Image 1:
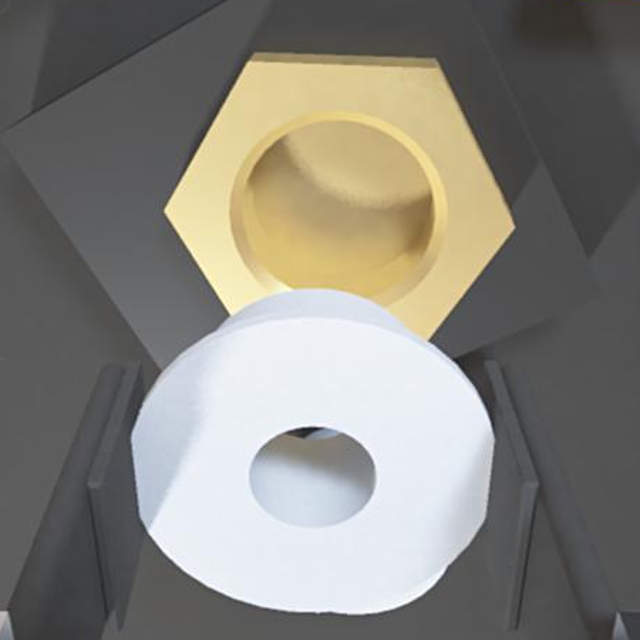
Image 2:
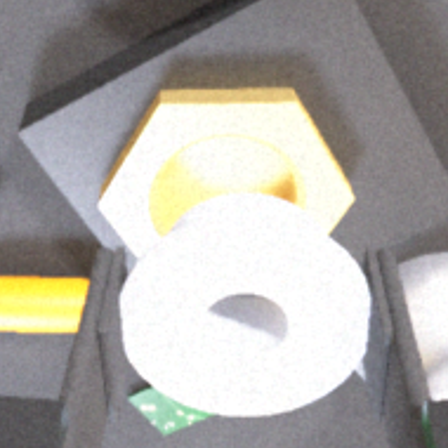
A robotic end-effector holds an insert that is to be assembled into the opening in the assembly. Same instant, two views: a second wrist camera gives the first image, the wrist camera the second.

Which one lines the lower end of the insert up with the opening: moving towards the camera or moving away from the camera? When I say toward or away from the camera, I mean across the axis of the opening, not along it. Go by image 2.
Away
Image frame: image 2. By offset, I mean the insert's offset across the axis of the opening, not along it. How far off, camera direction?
10.8 mm too close to the camera.
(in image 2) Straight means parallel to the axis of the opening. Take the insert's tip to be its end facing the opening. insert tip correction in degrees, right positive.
-5
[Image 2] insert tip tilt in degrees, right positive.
5
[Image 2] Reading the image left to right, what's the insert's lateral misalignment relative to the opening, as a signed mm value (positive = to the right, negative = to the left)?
+2.0 mm
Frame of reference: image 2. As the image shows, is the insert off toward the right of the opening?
Yes
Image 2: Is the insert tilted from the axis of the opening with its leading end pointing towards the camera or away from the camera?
Away
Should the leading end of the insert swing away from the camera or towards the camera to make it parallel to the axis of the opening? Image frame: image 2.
Towards
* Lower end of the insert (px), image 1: [312, 394]
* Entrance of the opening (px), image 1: [337, 219]
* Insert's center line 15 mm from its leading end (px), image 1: [312, 461]
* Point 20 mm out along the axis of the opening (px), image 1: [329, 265]
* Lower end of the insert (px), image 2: [245, 266]
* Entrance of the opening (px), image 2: [227, 203]
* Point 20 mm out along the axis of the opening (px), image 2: [233, 253]
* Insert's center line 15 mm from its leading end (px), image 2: [245, 315]
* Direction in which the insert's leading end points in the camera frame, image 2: [0.00, -0.31, 0.95]
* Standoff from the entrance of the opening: 39.5 mm
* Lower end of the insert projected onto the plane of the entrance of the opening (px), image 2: [230, 163]
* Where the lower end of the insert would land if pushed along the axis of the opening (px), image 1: [331, 276]
